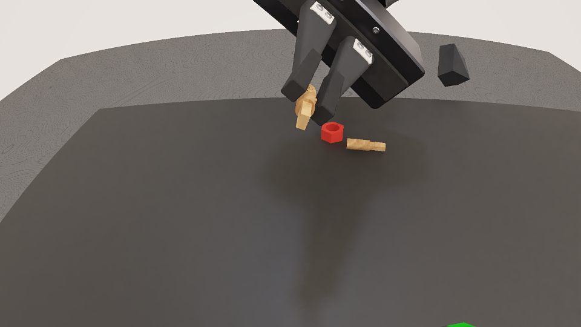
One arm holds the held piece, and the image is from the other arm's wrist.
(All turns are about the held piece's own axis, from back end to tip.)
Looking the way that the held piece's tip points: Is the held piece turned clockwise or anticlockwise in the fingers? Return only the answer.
clockwise

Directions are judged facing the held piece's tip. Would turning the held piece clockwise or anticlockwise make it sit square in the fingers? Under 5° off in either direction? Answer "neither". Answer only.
clockwise

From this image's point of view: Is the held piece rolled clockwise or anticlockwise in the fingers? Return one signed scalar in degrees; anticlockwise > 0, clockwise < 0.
23

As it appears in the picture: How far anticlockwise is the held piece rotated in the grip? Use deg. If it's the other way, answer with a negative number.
23
